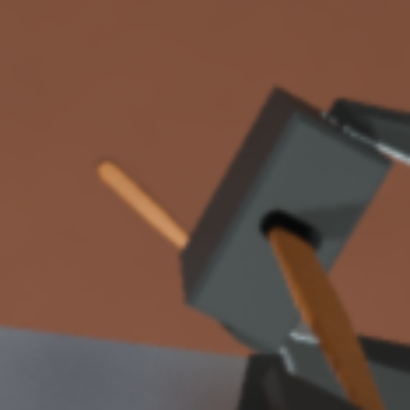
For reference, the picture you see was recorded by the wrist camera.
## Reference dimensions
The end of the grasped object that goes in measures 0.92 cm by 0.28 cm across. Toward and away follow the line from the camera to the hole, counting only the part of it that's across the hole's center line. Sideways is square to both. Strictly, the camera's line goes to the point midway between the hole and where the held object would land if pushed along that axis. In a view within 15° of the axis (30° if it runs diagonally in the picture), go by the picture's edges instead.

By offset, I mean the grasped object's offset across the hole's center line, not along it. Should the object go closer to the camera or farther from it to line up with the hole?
Farther
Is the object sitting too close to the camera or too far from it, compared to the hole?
Too close
